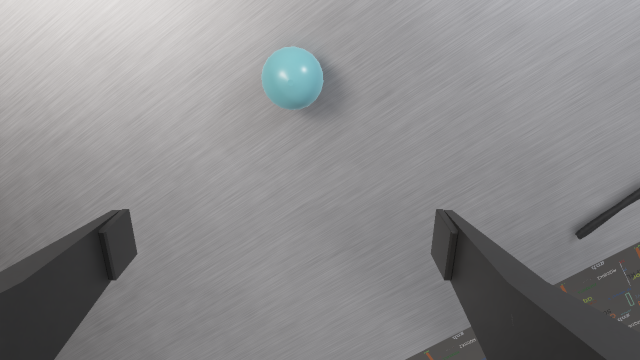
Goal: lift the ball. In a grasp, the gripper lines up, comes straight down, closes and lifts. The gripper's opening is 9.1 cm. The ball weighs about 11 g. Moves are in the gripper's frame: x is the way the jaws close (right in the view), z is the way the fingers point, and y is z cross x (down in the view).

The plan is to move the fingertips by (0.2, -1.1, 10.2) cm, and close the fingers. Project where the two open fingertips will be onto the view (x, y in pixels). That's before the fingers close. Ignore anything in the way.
(218, 122) and (386, 122)

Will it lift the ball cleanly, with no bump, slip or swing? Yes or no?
No
